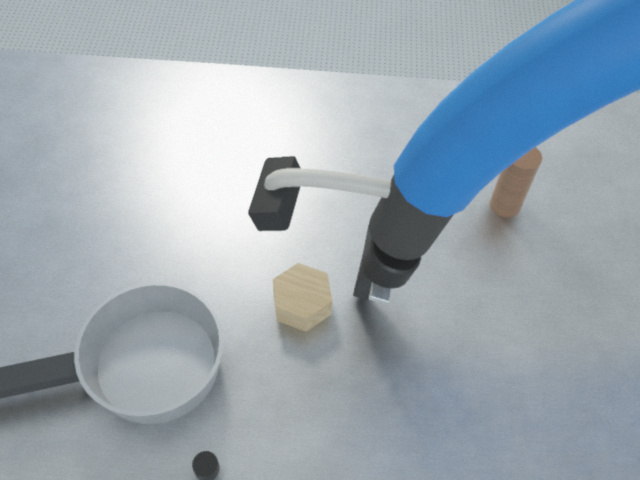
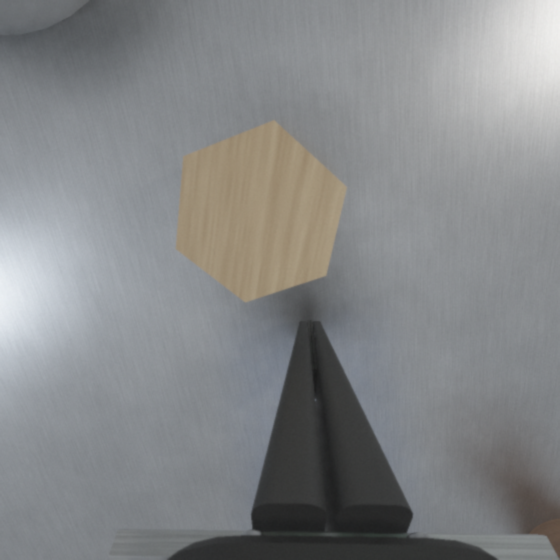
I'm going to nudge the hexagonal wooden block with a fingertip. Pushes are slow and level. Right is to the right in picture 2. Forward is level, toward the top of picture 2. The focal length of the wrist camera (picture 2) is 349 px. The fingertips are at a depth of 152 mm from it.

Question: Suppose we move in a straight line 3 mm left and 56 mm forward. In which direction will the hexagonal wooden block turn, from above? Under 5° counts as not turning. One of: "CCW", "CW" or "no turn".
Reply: CCW

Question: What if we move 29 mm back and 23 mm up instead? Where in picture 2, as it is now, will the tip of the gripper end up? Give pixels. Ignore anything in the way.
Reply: (310, 423)
